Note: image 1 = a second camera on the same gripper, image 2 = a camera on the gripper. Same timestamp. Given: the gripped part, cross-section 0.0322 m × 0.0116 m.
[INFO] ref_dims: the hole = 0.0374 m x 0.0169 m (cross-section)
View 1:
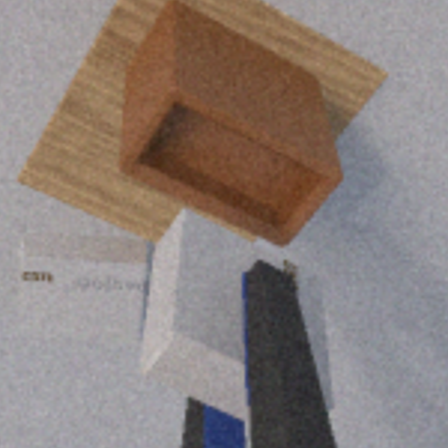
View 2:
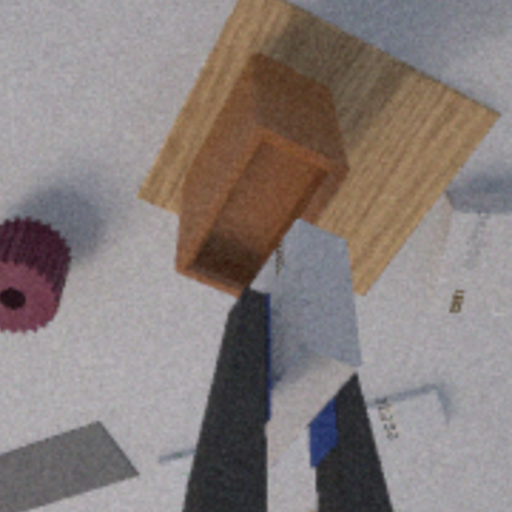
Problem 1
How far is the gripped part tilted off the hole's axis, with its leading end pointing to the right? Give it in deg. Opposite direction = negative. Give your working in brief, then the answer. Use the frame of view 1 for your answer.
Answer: Leading end at [238, 260]
30 mm back along its center line: [237, 364]
If it were straight, that would be at [248, 368]
The difference has a component of 10.7 px to the left
At about 5.67 px/mm, that's 10.7 / 5.67 = 1.9 mm
Its back end leans asin(1.9 / 30) = 4° that way, so its leading end points to the right
Answer: 4
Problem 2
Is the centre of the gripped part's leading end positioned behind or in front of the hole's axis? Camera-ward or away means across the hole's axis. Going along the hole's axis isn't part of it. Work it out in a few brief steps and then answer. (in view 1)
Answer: View 1: leading end at [238, 260], hole at [232, 173]
View 2: leading end at [283, 280], hole at [258, 222]
Let g be the gap along the axis, d the offset away from view 1's camera, and s the offset to the right in view 1
s ≈ -0.5 mm
In view 1 it looks 17.5 mm out along the axis: 0.56 g + 0.83 d = 17.5
In view 2 it looks 4.6 mm across the axis (right is positive): 0.99 d - 0.11 s = 4.6
Solving: g = 24.4 mm, d = 4.6 mm
Answer: behind
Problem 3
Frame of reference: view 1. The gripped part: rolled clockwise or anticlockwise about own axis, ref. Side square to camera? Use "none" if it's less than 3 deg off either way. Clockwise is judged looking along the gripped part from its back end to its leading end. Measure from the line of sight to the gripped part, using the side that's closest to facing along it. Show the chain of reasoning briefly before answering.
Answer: Across its leading end, its midline runs from [172, 227] to [300, 292]
Square to the camera, that would run from [162, 259] to [314, 261]
So it's rolled about 32° clockwise
Answer: clockwise
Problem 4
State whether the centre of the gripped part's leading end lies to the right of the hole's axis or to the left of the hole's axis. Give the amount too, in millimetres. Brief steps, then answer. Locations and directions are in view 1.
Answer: Leading end at [238, 260], hole at [232, 173]
Gap along the axis ≈ 24.4 mm
Pushed straight in, it lands at [231, 190]
Its miss has a component of 2.0 px to the left
Scale that way ≈ 4.52 px/mm
Offset = 2.0 / 4.52 = 0.4 mm
Answer: left, 0.4 mm
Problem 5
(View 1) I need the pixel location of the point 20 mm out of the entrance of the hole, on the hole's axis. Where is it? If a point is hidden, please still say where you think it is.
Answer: [237, 228]
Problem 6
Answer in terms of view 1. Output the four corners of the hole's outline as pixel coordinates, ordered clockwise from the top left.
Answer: [177, 107], [323, 181], [280, 233], [138, 165]
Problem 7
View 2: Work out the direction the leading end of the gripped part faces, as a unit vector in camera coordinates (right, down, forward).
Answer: [0.03, -0.63, 0.77]
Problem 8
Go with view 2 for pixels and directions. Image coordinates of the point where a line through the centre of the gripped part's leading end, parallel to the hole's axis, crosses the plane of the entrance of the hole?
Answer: [278, 221]
